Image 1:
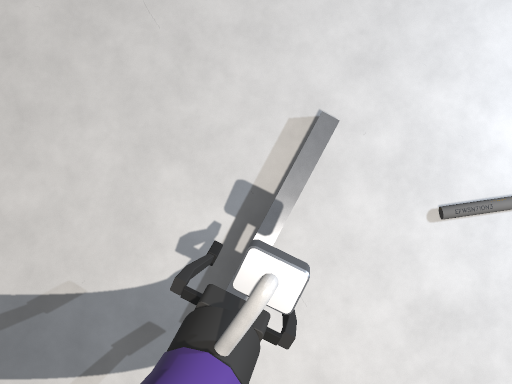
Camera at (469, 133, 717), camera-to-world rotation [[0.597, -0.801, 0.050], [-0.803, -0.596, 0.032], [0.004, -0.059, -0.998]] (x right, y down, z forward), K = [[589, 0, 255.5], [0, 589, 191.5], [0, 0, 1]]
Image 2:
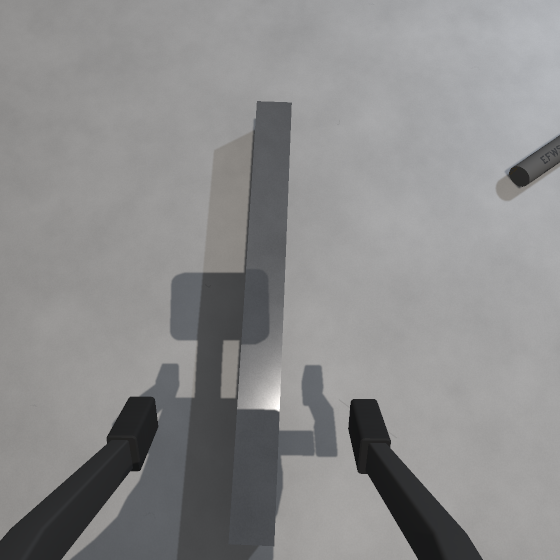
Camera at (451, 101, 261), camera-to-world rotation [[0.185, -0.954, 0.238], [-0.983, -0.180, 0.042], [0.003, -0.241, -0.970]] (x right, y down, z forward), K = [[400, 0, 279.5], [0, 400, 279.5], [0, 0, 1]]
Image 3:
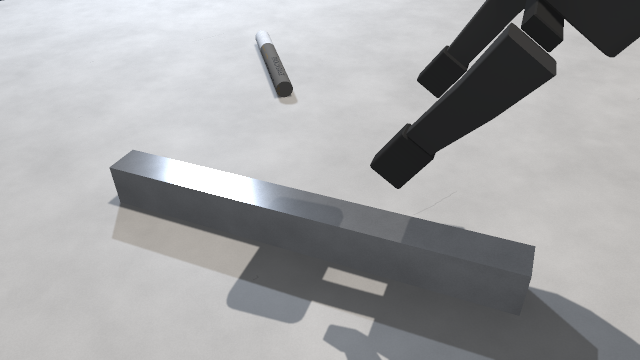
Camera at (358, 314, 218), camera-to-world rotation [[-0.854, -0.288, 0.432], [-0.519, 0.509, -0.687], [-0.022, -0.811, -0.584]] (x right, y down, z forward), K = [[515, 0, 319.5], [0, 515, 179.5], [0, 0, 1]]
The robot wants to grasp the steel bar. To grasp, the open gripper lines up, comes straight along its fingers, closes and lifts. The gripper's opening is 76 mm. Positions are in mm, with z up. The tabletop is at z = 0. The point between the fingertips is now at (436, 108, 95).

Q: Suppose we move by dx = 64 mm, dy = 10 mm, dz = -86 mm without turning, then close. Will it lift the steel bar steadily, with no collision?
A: Yes.

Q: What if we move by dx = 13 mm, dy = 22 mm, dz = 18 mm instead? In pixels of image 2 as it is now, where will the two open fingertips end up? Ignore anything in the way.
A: (92, 367) and (302, 369)

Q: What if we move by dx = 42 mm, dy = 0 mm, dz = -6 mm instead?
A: (185, 311) and (360, 313)

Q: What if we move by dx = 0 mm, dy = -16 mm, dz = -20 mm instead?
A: (205, 416) and (378, 418)
